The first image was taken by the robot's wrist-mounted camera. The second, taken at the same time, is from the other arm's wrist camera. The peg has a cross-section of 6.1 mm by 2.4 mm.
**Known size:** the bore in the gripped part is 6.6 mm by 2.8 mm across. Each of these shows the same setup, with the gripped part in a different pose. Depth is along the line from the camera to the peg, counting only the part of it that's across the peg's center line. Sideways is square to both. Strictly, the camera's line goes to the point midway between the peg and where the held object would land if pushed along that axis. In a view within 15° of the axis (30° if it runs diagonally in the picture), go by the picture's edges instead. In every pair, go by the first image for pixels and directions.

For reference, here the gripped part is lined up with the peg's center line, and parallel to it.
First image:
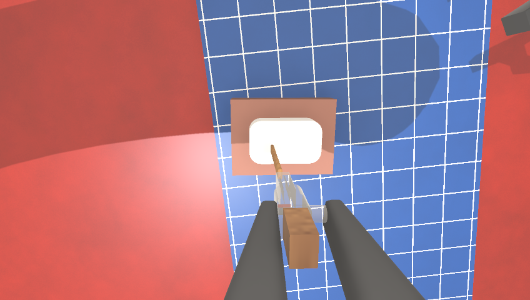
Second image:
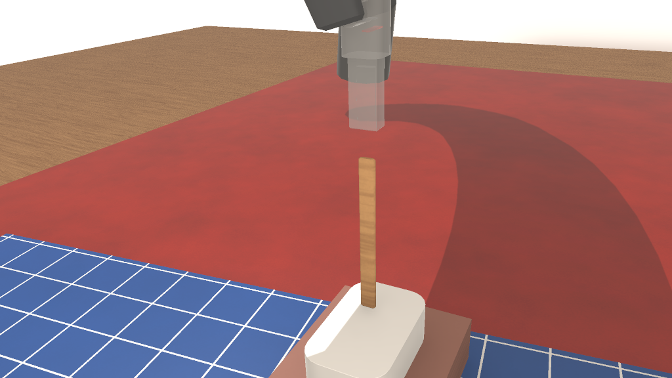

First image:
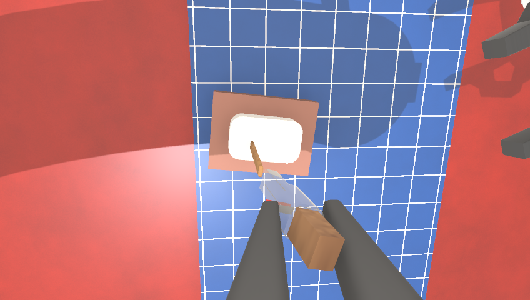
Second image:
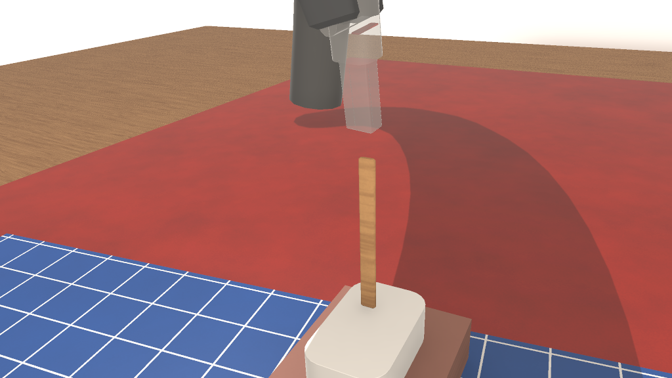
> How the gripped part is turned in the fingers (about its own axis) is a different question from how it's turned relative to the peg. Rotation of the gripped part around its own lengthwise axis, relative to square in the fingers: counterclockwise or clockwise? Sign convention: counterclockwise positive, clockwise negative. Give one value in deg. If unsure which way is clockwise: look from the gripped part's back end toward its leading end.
-17
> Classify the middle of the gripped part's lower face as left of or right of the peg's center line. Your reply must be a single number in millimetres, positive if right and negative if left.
+2.1
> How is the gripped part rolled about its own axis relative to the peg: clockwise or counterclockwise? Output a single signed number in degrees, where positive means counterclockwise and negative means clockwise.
-11
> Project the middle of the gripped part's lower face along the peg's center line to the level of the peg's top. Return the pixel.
(265, 171)
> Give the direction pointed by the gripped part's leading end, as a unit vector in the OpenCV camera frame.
[-0.26, -0.26, 0.93]

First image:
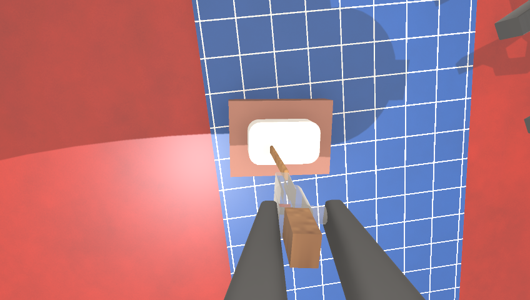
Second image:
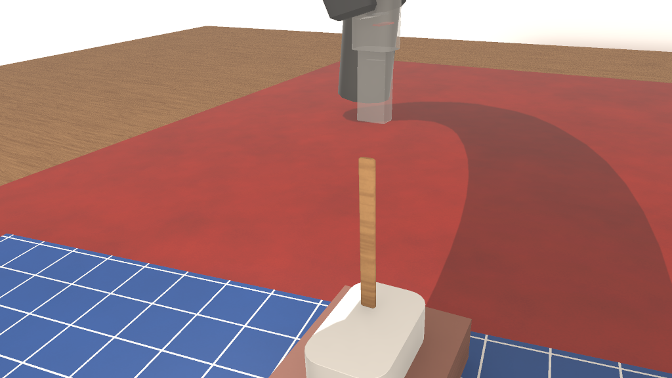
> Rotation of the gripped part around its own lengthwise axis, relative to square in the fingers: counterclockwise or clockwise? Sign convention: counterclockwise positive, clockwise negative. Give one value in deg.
-4
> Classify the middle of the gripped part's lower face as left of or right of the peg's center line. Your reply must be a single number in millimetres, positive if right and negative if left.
-4.0
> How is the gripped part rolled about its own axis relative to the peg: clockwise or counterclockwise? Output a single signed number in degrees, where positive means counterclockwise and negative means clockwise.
-4
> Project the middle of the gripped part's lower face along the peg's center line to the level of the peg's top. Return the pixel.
(277, 174)
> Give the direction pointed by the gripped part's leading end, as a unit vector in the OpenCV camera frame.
[-0.05, -0.22, 0.97]

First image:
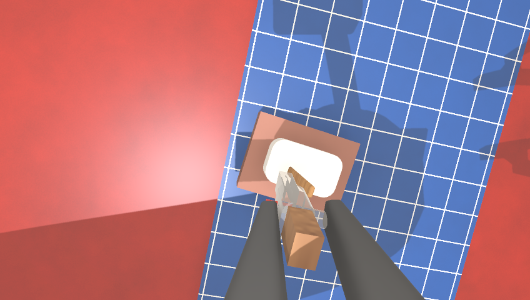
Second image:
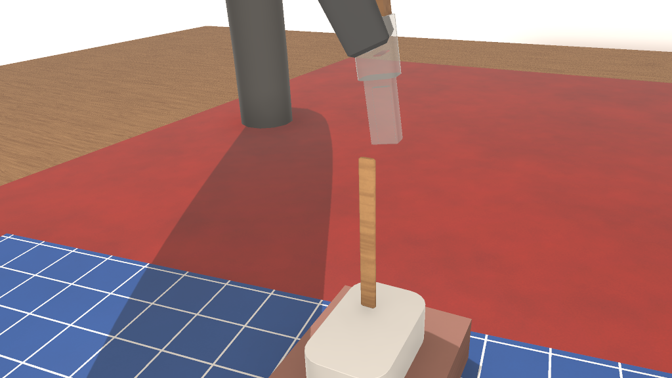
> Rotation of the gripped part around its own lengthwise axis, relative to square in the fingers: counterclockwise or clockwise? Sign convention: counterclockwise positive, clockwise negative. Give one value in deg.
-12
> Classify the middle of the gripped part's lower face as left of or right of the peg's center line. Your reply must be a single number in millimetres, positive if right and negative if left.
-14.4
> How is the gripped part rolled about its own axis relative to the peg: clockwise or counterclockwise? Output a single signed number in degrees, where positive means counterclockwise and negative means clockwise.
+6
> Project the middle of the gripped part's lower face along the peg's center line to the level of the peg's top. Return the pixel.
(283, 181)
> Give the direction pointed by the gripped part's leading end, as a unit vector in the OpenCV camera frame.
[-0.03, -0.23, 0.97]

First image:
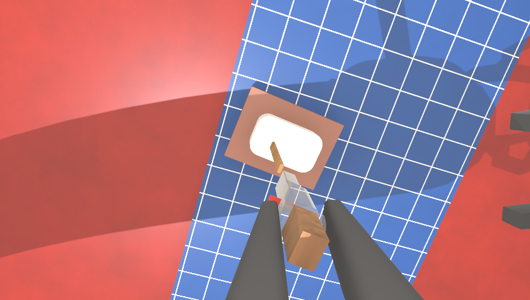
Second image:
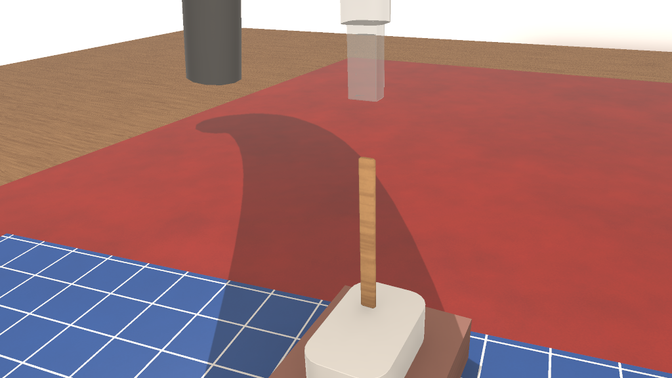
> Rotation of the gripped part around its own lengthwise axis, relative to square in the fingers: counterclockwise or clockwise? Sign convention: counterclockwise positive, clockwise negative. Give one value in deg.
-23
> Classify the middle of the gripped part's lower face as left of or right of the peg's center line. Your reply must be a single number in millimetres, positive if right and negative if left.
-0.1
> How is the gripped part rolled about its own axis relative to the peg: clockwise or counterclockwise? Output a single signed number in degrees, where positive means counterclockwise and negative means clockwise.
0
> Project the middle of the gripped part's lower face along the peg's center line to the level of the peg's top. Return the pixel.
(280, 169)
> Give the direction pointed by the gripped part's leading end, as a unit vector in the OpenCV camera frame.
[-0.03, -0.23, 0.97]

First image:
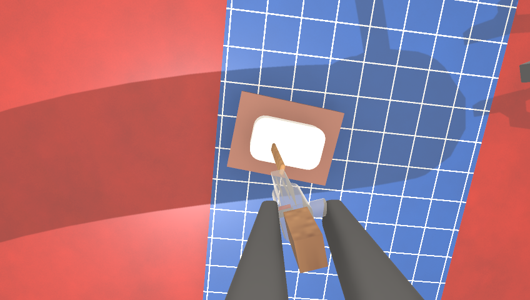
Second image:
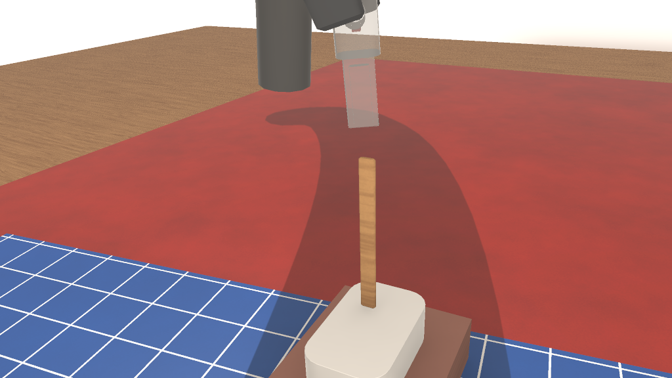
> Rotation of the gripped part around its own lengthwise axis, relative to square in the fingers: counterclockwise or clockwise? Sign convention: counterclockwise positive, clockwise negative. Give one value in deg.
+12
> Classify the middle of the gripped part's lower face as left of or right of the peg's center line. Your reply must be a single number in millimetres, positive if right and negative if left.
-3.2
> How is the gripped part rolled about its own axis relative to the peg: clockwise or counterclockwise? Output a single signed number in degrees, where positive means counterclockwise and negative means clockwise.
+24
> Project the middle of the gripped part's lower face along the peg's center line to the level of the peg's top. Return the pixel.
(277, 173)
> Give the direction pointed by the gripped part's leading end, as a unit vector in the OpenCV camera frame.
[-0.09, -0.26, 0.96]
